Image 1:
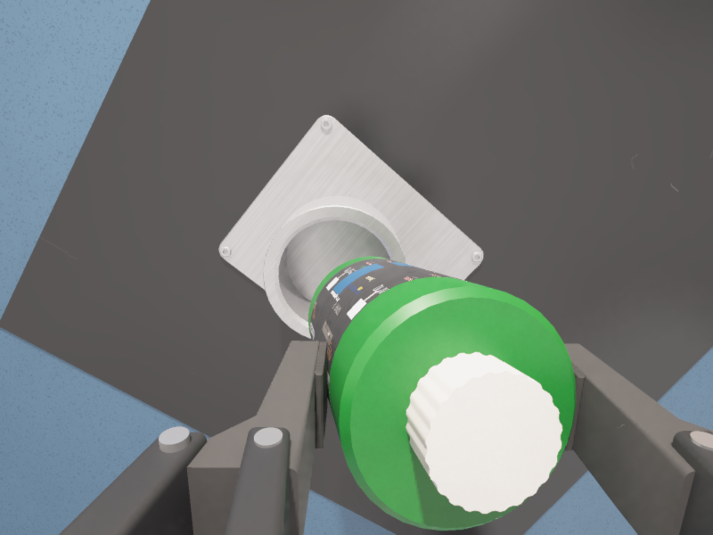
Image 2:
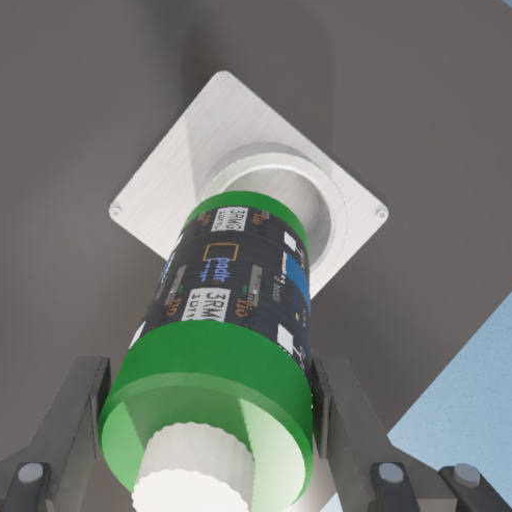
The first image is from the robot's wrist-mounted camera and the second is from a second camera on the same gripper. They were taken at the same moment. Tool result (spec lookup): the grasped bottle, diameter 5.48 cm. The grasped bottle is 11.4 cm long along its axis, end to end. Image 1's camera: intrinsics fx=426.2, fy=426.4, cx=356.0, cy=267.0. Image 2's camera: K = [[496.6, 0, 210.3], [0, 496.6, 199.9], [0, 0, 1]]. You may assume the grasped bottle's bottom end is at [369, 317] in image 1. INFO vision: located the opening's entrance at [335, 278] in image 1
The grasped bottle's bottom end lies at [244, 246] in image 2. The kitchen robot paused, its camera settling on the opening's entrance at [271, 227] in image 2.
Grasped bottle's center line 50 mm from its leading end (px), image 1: [400, 348]
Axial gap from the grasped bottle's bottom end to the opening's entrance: 40.5 mm
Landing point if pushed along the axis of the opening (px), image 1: [366, 286]
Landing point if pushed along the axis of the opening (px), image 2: [238, 218]
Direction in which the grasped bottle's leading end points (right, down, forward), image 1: [-0.18, -0.09, 0.98]
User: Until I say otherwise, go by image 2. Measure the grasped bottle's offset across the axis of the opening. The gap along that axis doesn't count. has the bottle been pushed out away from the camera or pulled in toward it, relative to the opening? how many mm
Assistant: pulled in toward the camera, 9.4 mm
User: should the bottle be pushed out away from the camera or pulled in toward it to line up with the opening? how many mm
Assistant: pushed out away from the camera, 9.4 mm
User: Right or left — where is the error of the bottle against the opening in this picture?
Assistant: Left
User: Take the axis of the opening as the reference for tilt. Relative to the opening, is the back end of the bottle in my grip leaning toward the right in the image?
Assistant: No
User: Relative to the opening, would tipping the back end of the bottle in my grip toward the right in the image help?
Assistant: Yes
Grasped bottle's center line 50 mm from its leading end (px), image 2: [228, 323]
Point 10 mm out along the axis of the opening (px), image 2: [273, 234]
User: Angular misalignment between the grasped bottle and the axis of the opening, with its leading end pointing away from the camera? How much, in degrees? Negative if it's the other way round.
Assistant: -9
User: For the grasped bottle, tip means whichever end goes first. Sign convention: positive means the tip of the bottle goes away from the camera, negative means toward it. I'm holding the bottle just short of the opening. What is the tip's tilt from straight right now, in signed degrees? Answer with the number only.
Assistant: -9
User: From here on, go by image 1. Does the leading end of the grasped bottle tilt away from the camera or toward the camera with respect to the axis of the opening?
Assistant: Away
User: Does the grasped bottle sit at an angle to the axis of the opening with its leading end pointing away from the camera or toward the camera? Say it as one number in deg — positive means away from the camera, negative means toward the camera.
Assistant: 12
